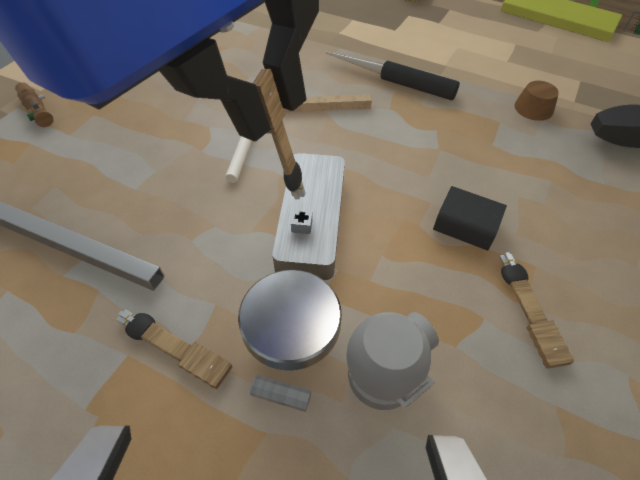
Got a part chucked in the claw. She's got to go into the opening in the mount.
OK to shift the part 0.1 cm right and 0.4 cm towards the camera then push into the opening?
Not yet. That move goes the wrong way. Tilt the part's top 12° right and 5° towards the camera, pivoting on its lower end. Turn it 9° counterclockwise, as seen from its top. Move the part 0.1 cm right and 0.4 cm away from the camera. Then guide it straight in.
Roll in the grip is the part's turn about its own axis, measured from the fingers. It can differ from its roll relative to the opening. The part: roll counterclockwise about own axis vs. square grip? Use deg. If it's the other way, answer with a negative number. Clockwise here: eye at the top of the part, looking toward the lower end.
25
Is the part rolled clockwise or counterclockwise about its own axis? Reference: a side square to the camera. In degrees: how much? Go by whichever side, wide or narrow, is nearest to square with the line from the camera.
30° clockwise
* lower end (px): (299,195)
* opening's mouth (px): (301,217)
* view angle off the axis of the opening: 40°
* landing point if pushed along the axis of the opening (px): (300,222)
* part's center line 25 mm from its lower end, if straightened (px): (297,156)
